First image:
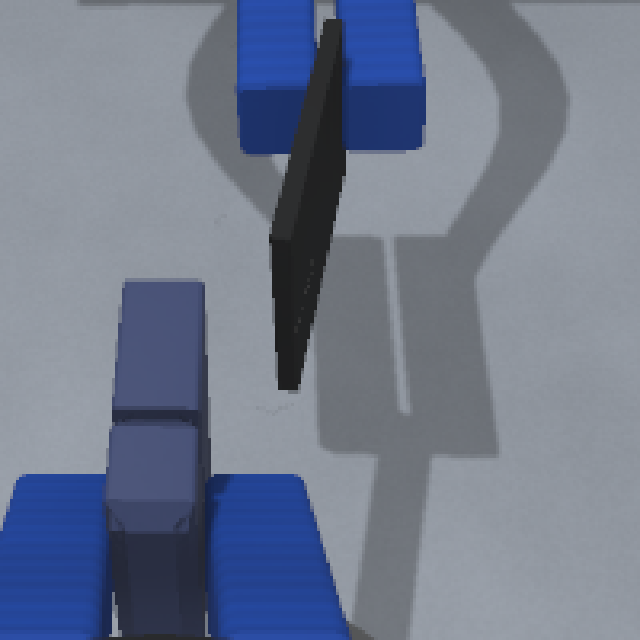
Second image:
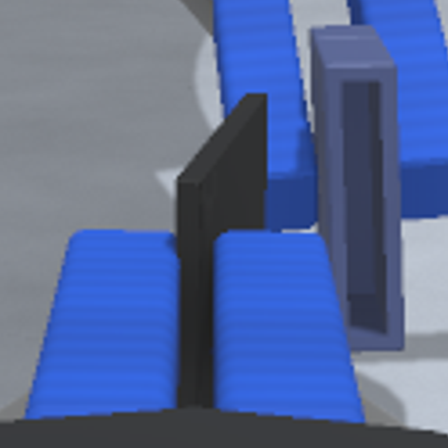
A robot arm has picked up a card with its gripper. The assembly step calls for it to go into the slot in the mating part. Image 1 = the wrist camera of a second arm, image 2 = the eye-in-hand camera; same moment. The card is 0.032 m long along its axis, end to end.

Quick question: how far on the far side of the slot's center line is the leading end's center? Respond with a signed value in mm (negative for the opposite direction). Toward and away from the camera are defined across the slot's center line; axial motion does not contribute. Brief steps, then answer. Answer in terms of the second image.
The second image: leading end at (255, 215), slot at (364, 208)
The first image: leading end at (283, 319), slot at (169, 374)
Let g be the gap along the axis, d the offset away from the second image's camera, and s the offset to the right in the second image
s ≈ -10.6 mm
In the second image it looks -2.6 mm out along the axis: 0.29 g + 0.95 d + 0.1 s = -2.6
In the first image it looks 5.9 mm out along the axis: 0.82 g - 0.57 d + 0.07 s = 5.9
Solving: g = 5.8 mm, d = -3.4 mm
Answer: -3.4
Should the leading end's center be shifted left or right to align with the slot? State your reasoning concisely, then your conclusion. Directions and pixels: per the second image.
Leading end at (255, 215), slot at (364, 208)
Gap along the axis ≈ 5.7 mm
Pushed straight in, it lands at (253, 199)
Its miss has a component of 105.8 px left
Scale that way ≈ 9.98 px/mm
Offset = 105.8 / 9.98 = 10.6 mm
Answer: right
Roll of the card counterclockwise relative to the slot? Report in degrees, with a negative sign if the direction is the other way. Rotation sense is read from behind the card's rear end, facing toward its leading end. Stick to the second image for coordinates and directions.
-3
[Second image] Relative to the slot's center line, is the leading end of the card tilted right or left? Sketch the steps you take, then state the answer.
Leading end at (255, 215)
30 mm back along its center line: (191, 324)
If it were straight, that would be at (267, 324)
The difference has a component of 74.0 px left
At about 12.69 px/mm, that's 74.0 / 12.69 = 5.8 mm
Its rear end leans asin(5.8 / 30) = 11° that way, so its leading end points right
Answer: right
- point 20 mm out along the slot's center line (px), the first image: (178, 217)
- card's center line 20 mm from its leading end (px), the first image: (318, 173)
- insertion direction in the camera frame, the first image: [-0.05, 0.65, -0.76]
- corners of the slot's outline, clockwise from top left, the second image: (340, 81), (380, 80), (388, 335), (348, 336)
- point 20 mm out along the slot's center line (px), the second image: (386, 272)
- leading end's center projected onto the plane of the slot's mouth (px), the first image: (284, 368)
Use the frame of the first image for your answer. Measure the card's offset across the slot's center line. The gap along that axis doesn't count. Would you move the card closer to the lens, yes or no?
No
